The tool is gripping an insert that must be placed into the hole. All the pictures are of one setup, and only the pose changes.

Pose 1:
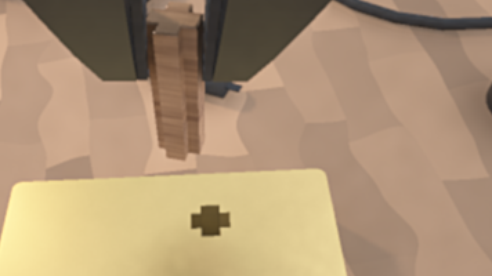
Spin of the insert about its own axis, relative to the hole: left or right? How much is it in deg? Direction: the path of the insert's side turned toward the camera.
16° left
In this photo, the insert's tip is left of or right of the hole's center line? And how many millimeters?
6 mm left
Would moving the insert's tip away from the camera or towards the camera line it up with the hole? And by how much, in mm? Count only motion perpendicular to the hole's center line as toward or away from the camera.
5 mm towards
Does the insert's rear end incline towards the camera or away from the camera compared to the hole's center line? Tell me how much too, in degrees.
0°
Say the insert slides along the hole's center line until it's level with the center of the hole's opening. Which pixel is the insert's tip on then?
(186, 207)

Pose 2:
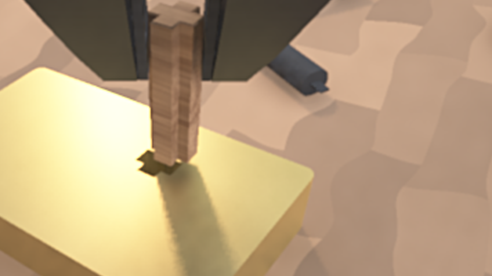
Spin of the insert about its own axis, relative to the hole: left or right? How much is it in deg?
4° right
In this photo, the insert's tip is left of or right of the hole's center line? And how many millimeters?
4 mm right
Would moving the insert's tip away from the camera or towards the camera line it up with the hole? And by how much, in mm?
0 mm
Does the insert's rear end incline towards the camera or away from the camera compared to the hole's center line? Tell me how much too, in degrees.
2° towards
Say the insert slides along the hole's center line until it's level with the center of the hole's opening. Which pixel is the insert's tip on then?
(174, 161)

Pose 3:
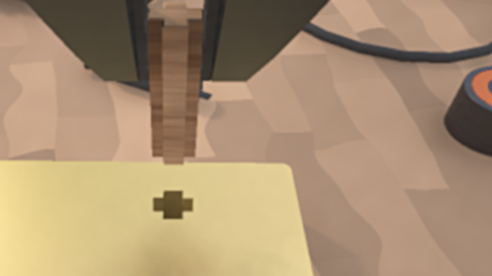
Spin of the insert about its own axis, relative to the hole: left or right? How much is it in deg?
0°
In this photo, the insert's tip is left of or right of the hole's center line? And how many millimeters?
0 mm
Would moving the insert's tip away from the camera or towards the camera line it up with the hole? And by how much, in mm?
0 mm
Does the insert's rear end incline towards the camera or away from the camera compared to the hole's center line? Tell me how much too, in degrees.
0°
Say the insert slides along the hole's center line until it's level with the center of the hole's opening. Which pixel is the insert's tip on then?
(173, 204)
